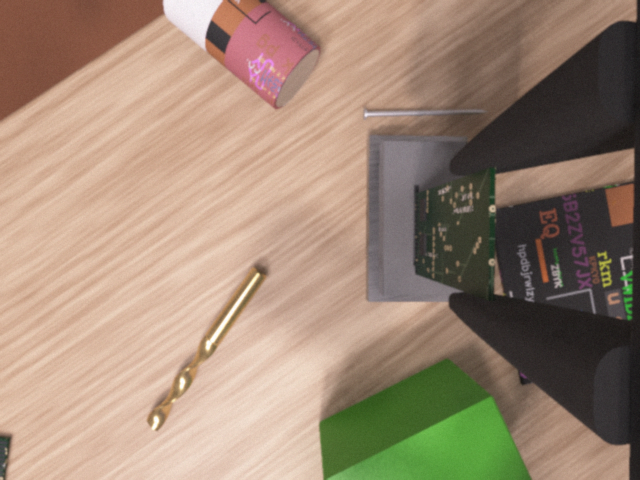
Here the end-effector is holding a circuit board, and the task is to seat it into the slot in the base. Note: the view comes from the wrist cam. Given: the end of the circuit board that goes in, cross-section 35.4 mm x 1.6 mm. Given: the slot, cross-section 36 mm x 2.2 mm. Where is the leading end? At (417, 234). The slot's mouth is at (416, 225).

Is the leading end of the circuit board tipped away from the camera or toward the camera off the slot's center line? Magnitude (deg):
0°
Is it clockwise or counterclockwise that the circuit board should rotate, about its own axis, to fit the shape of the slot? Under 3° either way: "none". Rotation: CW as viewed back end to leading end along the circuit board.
none
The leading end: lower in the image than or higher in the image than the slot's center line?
Lower
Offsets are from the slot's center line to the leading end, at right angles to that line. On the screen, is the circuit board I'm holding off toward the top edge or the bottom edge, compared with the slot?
bottom
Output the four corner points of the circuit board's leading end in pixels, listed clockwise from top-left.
(415, 193), (419, 193), (418, 274), (415, 274)
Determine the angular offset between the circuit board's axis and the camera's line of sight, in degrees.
16
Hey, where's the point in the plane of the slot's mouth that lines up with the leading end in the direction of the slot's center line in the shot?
(415, 234)
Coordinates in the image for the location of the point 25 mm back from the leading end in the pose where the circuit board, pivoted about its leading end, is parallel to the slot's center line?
(436, 234)
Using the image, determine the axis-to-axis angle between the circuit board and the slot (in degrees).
0
